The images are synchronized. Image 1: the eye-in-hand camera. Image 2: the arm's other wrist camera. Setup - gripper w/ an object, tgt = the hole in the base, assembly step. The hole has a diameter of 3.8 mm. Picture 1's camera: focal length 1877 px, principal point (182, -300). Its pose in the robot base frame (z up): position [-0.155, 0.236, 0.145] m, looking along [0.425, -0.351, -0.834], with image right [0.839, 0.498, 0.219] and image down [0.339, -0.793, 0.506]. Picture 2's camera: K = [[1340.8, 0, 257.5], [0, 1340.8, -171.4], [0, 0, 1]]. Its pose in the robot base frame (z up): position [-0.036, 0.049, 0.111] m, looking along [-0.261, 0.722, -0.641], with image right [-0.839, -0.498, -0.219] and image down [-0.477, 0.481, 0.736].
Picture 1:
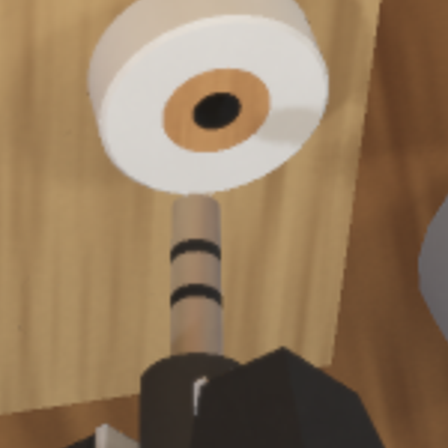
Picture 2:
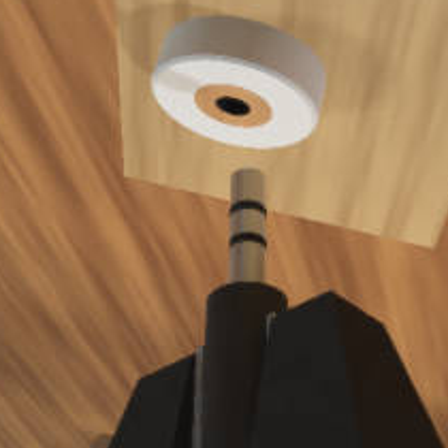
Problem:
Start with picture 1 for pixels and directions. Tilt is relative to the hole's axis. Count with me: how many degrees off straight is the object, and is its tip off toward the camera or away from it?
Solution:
6 degrees, toward the camera.

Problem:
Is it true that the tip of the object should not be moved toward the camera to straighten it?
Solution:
Yes

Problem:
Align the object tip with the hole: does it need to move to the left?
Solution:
no

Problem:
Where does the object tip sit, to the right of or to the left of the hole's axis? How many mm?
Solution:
left, 3.5 mm

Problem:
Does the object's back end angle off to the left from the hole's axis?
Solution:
yes

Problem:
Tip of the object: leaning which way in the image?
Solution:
Right
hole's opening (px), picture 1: (216, 110)
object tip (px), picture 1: (195, 202)
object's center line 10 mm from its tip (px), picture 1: (196, 328)
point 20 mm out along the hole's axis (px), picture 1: (287, 320)
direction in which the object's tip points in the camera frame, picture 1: [0.00, -0.64, 0.77]
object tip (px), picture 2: (248, 173)
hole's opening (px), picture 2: (233, 105)
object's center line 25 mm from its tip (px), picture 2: (246, 422)
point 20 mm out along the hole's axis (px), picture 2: (183, 291)
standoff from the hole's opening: 7.6 mm
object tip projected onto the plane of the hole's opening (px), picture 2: (264, 107)
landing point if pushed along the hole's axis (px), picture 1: (172, 128)

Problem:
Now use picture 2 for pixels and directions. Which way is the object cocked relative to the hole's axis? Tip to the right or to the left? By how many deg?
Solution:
left, 11°

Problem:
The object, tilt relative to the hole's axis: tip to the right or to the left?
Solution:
left
